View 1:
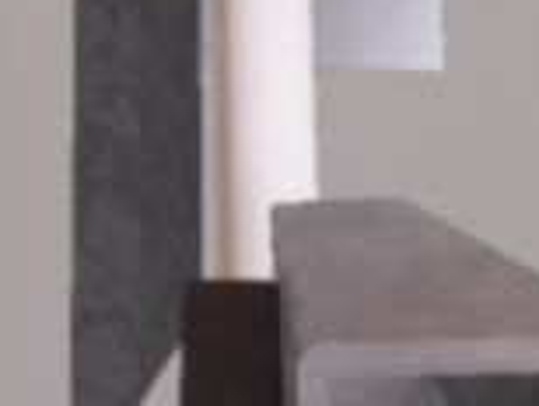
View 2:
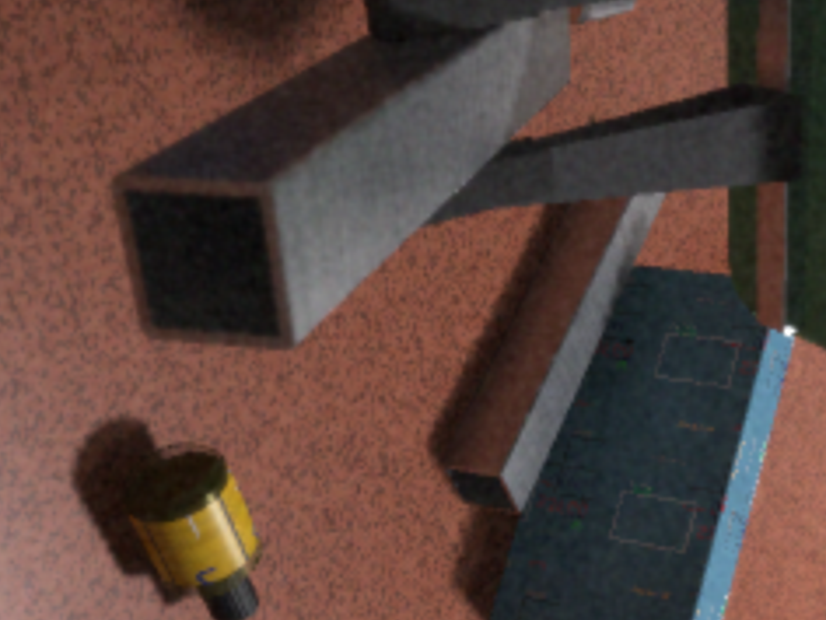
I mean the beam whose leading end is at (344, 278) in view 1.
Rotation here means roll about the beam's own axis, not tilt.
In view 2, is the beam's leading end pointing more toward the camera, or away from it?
toward
